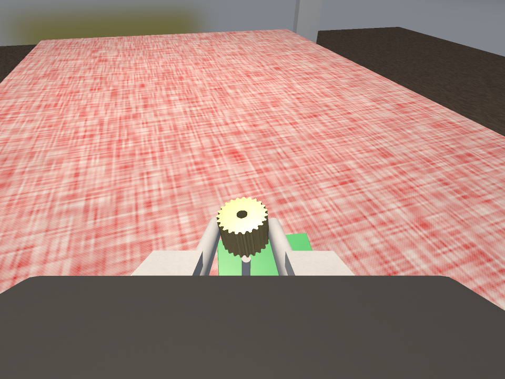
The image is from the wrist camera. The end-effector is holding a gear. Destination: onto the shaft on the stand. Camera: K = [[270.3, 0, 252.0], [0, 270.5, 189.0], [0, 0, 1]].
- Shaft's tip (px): [246, 258]
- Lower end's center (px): [245, 237]
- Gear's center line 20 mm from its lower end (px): [241, 214]
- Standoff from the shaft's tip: 19.9 mm
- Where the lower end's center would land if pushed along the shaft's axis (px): [245, 257]
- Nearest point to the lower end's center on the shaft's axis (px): [246, 238]
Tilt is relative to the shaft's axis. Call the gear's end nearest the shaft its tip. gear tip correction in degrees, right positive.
-7
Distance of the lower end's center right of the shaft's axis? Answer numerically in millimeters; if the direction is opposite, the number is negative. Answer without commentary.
-0.4
